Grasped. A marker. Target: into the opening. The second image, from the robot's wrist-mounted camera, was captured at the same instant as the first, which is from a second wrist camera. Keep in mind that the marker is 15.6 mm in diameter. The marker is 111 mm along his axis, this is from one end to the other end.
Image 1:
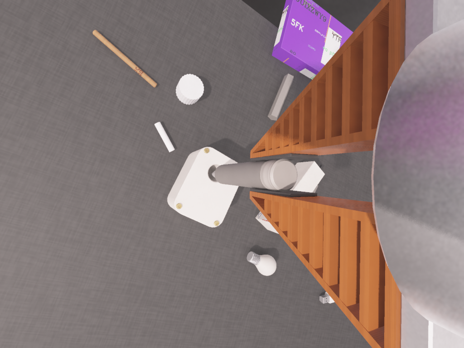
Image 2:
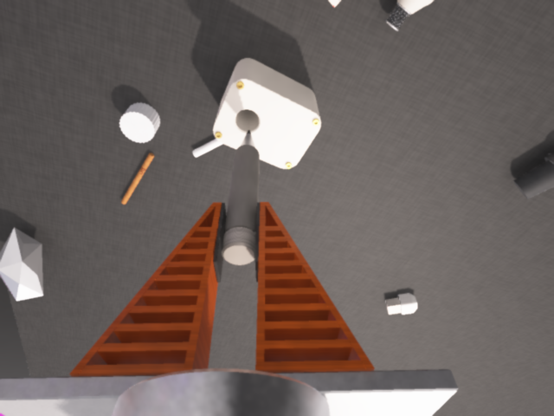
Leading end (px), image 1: (211, 174)
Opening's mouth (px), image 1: (216, 173)
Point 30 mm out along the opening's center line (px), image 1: (229, 172)
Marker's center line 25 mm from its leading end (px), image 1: (221, 174)
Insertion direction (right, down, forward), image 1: [-0.40, 0.01, 0.92]
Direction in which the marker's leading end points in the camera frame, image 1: [-0.38, -0.01, 0.93]
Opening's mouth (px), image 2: (247, 121)
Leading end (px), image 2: (249, 130)
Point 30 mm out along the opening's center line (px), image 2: (244, 143)
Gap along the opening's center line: 2.7 mm
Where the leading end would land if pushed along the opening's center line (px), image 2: (249, 129)
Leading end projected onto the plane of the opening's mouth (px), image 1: (210, 174)
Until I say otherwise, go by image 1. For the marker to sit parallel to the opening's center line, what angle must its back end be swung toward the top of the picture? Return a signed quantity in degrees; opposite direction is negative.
1
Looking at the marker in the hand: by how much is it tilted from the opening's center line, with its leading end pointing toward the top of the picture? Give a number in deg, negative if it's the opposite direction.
1
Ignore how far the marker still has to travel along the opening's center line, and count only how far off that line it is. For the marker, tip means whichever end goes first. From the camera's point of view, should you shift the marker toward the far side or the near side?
The far side
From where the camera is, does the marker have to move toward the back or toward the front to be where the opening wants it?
back
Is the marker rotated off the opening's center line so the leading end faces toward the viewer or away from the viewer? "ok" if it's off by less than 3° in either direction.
ok
